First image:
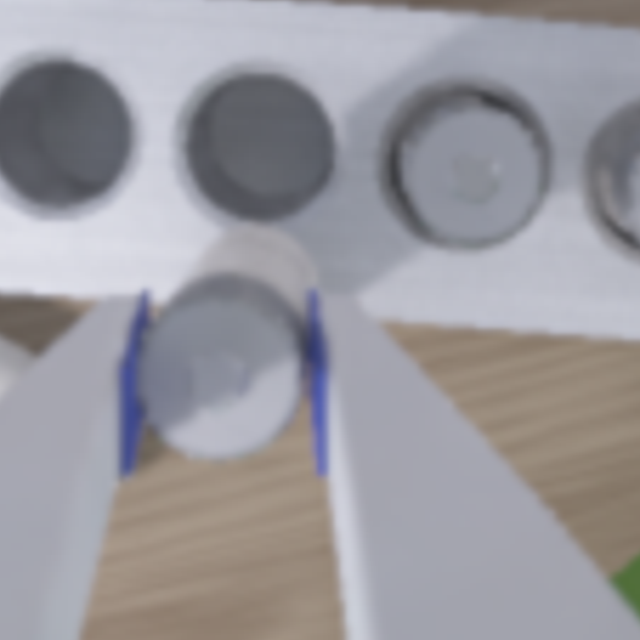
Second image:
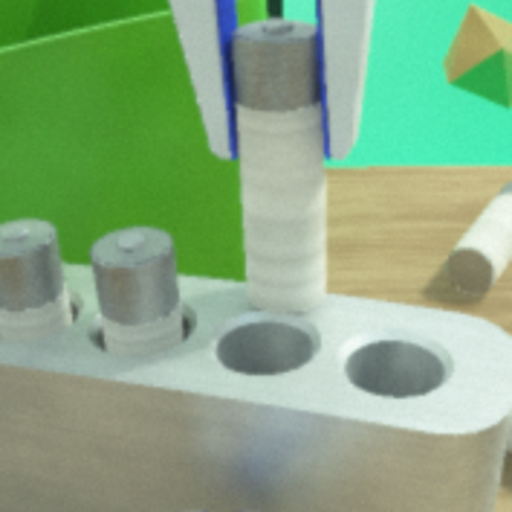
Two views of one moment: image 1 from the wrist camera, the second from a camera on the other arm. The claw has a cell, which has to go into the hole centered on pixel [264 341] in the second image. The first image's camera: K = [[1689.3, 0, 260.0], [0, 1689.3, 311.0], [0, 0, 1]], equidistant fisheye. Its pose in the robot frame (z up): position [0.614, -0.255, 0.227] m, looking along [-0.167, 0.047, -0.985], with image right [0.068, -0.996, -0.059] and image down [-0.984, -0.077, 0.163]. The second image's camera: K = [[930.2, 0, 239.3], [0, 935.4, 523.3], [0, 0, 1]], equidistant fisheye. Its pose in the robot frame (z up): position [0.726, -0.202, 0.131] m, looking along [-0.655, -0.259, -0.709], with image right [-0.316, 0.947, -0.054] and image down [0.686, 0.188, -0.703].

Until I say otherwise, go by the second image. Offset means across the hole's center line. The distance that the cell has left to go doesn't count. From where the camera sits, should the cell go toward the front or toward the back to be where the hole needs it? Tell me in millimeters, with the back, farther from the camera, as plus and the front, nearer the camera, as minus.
-15 mm

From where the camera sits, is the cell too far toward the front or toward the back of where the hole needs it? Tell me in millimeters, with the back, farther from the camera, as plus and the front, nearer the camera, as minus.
+15 mm

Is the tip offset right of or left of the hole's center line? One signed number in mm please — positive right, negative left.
4

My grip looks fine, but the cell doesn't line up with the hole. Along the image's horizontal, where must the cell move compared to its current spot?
To the left of it.
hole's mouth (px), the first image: [259, 148]
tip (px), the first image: [254, 288]
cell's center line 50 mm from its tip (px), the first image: [217, 378]
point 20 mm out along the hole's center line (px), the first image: [247, 162]
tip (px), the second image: [286, 294]
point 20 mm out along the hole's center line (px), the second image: [259, 238]
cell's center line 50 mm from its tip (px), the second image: [277, 29]
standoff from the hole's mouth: 0 mm
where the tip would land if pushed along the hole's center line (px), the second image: [286, 295]
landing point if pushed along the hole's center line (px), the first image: [255, 287]

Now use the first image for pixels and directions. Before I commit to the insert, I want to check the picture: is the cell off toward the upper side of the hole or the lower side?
It's off toward the lower side in the picture.

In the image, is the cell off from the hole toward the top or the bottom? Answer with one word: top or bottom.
bottom
